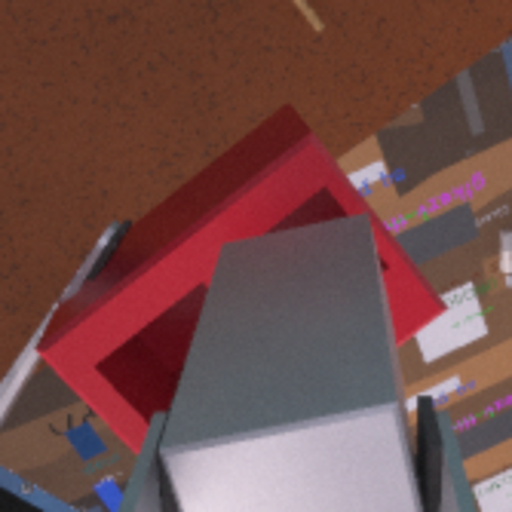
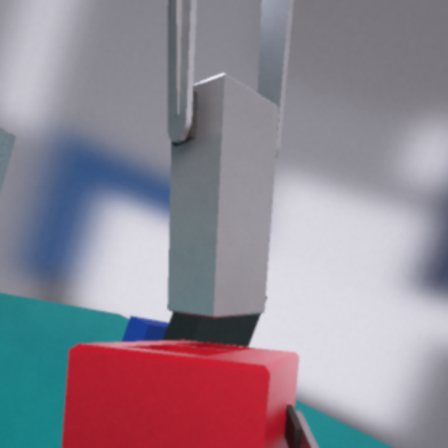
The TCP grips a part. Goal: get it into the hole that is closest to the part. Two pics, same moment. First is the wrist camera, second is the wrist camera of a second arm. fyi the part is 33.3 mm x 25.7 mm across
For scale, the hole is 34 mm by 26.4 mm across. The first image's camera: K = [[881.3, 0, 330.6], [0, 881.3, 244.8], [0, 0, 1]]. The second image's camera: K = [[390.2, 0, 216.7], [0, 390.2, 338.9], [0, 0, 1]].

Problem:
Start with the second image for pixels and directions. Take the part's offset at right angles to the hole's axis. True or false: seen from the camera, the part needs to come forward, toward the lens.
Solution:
True

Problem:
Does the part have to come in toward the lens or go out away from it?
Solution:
in

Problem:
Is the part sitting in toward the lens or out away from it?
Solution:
out

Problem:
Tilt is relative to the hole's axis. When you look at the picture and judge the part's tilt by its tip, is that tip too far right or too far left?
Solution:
The tip is too far right.

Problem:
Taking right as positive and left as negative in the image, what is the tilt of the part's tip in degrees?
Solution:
2.3°

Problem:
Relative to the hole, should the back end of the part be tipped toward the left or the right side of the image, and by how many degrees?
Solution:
Toward the right side, 2.3 degrees

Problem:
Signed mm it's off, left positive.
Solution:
1.3 mm

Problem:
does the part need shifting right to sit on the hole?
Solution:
yes

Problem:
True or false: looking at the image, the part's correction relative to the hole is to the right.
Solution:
True

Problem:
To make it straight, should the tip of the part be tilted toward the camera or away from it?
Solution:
The tip should be tilted 8.5° toward the camera.

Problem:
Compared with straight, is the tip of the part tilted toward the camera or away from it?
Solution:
The tip is tilted 8.5° away from the camera.
